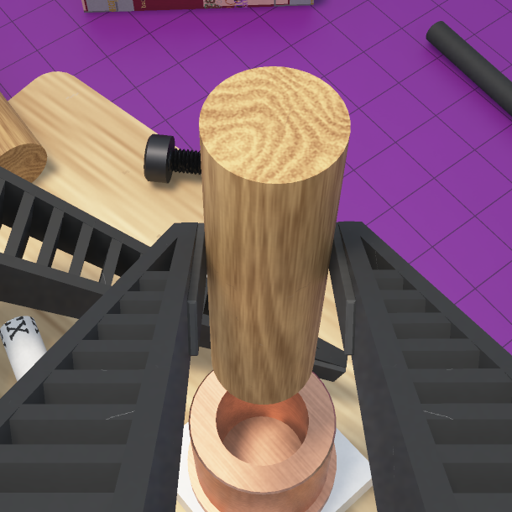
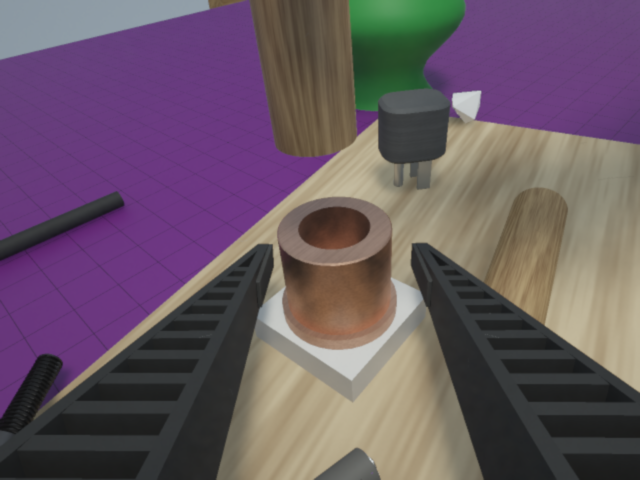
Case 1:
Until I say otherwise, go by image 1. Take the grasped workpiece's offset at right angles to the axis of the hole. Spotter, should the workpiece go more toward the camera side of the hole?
Yes
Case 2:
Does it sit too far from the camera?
Yes.
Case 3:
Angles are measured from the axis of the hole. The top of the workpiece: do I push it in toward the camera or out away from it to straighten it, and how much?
In toward the camera, 2 degrees
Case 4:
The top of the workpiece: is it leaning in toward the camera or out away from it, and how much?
Out away from the camera, 2 degrees
